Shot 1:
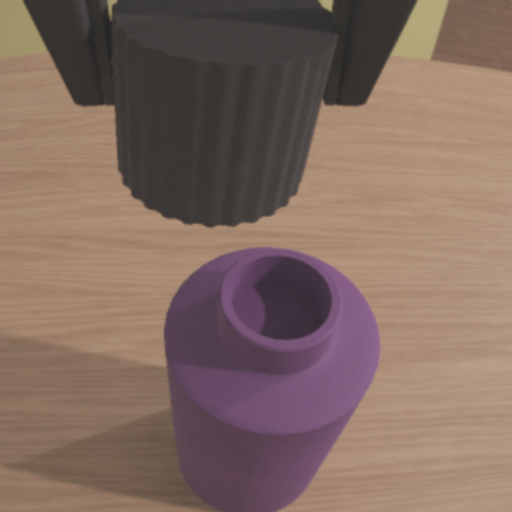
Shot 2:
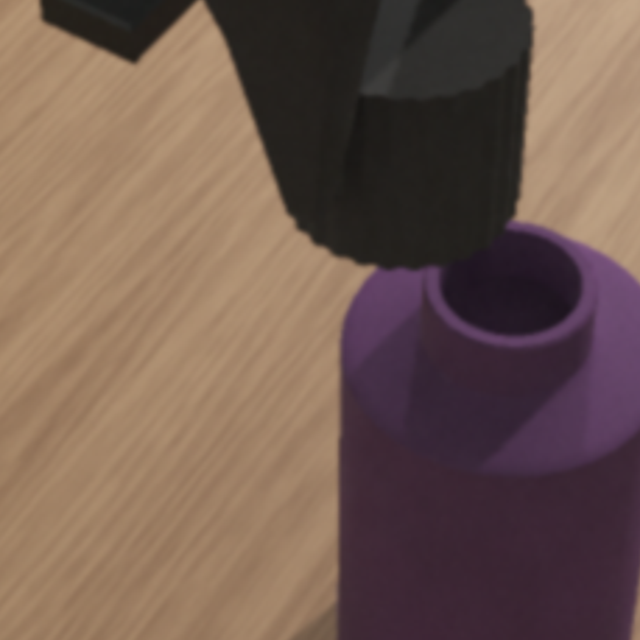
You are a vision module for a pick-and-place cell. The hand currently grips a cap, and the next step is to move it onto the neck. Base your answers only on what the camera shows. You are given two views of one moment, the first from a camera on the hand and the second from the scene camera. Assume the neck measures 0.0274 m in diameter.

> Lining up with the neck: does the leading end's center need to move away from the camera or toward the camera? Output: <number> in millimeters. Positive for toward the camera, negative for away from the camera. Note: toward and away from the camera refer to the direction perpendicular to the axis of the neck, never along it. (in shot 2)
-8.8
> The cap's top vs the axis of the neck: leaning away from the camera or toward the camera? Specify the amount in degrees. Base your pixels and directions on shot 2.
away, 3°
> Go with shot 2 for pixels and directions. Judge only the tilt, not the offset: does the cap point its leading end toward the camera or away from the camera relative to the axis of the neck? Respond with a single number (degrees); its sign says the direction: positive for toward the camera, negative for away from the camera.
3
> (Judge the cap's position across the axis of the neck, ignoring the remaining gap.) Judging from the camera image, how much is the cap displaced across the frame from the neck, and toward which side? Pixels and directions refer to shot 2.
17.3 mm toward the left
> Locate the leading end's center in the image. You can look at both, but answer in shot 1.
(210, 160)
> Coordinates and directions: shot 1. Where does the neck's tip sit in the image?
(281, 295)
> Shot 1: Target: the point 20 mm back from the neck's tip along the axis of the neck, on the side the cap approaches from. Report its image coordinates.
(293, 235)
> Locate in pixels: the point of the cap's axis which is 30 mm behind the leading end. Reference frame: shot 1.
(224, 19)
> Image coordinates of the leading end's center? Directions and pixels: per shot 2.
(400, 187)
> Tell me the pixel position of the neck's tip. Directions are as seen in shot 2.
(510, 282)
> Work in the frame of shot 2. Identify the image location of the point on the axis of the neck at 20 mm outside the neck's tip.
(517, 192)
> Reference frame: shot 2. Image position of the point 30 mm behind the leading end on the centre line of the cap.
(406, 26)
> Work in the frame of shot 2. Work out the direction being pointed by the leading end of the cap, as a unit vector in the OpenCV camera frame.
[-0.03, 0.72, 0.69]
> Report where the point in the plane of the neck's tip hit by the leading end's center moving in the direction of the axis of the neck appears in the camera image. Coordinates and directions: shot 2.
(396, 318)
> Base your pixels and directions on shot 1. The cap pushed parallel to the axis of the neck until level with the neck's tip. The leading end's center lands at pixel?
(208, 254)
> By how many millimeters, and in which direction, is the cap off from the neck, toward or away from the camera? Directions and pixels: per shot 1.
9.1 mm away from the camera
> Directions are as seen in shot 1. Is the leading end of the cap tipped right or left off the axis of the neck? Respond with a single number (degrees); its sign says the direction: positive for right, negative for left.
-3
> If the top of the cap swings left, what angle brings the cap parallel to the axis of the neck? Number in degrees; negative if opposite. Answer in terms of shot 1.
3
